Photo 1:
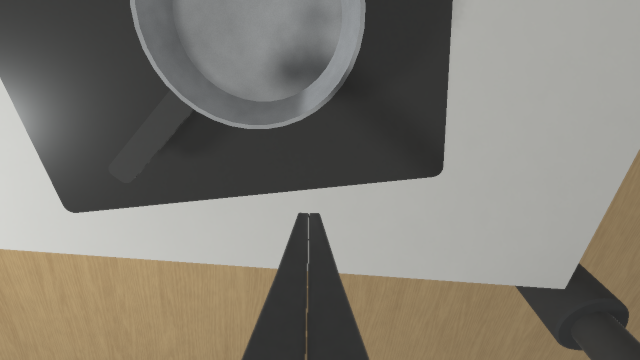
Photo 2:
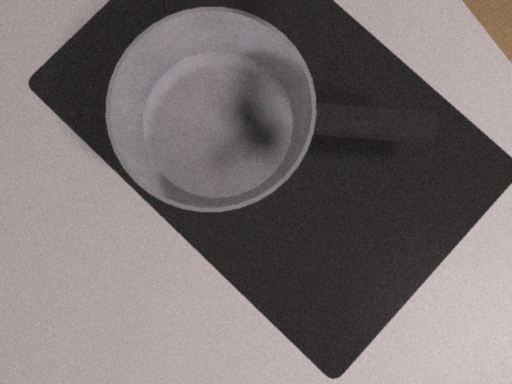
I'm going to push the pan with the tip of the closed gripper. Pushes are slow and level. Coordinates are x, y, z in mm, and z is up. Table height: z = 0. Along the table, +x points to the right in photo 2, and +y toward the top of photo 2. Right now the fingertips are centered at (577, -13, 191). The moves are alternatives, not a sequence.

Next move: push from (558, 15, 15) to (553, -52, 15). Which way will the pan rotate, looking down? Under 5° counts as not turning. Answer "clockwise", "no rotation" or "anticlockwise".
no rotation

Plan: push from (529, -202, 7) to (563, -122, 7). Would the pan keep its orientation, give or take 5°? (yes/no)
no

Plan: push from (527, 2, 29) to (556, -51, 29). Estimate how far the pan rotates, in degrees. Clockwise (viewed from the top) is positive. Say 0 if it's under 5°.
10

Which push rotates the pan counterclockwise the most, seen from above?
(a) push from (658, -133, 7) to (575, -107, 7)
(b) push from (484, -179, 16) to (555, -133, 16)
(b)

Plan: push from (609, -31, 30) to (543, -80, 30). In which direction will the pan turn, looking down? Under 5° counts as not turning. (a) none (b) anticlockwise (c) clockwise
b
